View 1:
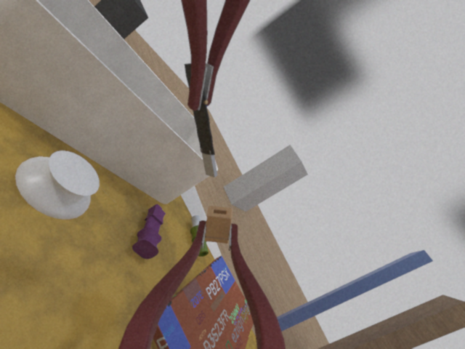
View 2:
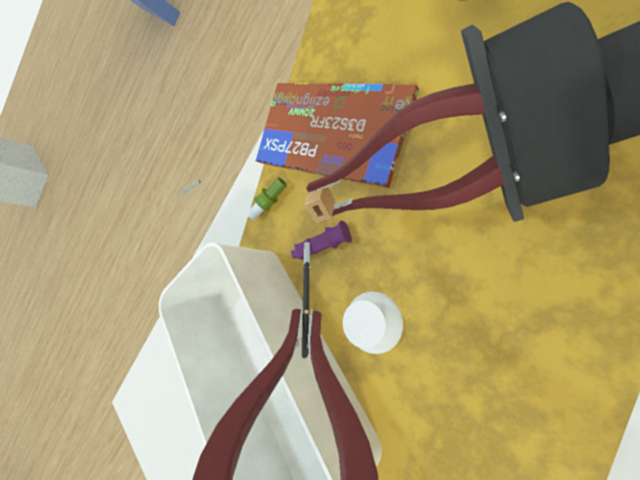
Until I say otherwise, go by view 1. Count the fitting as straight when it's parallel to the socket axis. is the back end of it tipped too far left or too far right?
left

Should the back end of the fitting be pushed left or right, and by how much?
Right, 13°

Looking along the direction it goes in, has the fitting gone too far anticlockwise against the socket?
No

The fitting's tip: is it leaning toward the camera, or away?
away

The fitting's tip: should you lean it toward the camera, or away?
toward

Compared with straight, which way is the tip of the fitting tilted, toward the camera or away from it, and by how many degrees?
Away from the camera, 3°

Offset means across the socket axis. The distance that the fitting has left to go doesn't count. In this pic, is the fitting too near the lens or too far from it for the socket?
Too far

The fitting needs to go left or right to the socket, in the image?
Right

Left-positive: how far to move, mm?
-7.8 mm
